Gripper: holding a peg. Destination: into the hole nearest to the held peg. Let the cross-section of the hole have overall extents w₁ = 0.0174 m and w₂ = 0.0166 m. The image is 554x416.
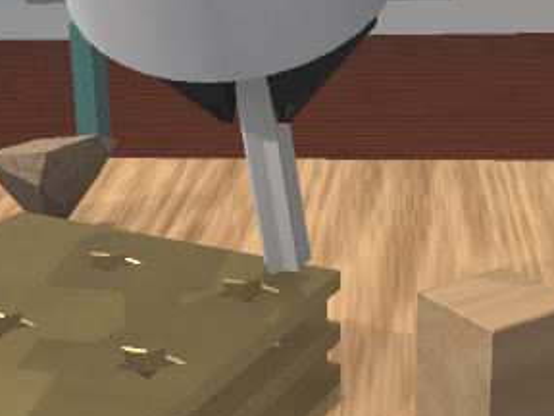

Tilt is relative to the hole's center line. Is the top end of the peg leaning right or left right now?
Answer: Left
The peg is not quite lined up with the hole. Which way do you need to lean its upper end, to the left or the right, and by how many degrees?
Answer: To the right, 8°
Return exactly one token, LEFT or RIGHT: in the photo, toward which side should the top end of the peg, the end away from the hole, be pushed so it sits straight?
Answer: RIGHT
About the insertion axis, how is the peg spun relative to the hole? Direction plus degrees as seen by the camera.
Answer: CCW 20°
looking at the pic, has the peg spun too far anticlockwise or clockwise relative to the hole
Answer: anticlockwise
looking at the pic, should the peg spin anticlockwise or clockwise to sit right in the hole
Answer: clockwise
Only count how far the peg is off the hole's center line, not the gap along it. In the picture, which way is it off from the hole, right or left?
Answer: right
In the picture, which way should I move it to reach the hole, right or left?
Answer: left
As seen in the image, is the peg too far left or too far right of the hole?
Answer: Too far right
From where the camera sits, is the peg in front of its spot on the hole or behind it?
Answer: behind
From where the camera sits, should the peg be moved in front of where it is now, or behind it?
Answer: in front
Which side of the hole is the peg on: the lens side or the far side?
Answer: the far side
